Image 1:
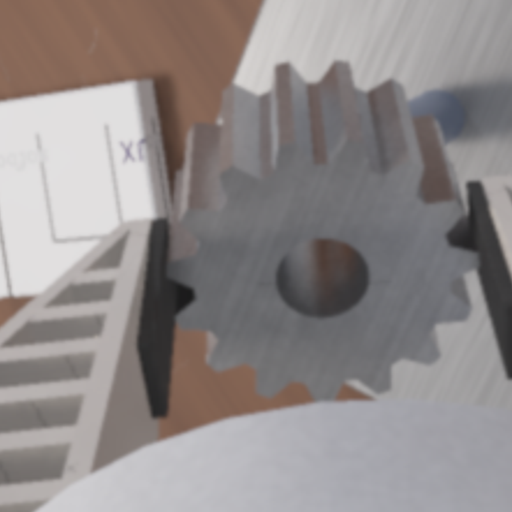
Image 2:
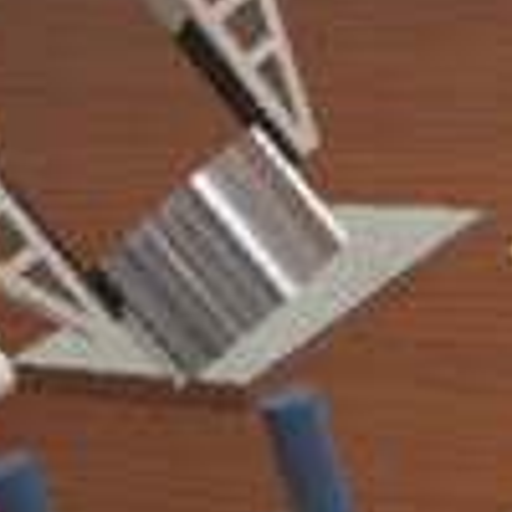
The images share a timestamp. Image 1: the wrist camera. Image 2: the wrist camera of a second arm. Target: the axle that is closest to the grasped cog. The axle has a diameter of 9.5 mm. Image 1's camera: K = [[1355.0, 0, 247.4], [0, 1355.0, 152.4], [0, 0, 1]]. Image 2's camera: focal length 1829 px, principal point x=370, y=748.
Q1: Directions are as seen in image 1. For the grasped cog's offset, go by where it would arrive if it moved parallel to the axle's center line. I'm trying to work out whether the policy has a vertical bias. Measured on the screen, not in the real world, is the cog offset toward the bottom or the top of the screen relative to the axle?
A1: Top
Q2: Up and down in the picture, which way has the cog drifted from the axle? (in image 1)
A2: Up
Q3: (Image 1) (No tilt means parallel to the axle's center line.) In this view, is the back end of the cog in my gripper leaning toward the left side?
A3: No
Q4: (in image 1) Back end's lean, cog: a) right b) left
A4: a
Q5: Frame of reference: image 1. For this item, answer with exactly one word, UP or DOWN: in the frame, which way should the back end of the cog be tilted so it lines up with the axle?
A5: UP
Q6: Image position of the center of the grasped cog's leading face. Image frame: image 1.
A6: x=314, y=186
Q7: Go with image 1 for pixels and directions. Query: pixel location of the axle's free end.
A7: x=346, y=175
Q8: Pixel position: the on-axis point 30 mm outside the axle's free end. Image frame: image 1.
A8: x=267, y=226
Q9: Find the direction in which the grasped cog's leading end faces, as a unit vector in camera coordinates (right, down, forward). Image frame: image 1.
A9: [0.00, -0.45, 0.89]
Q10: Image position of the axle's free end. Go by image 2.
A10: x=287, y=396
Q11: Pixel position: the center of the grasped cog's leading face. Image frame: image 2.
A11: x=261, y=313
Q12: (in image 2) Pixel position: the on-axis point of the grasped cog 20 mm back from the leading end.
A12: x=173, y=206
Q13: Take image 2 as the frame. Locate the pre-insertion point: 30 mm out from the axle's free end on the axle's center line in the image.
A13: x=229, y=209
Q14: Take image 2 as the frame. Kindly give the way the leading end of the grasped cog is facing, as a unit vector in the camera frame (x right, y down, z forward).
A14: [0.64, 0.72, 0.27]
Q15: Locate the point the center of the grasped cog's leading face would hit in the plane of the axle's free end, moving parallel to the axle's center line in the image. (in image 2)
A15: x=288, y=400
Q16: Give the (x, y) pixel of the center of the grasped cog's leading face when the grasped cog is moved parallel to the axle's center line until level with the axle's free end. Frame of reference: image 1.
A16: x=347, y=165
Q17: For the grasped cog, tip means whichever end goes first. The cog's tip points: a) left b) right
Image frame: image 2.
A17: b
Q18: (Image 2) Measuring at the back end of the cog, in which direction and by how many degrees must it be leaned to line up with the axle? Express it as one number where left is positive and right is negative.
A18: -23°
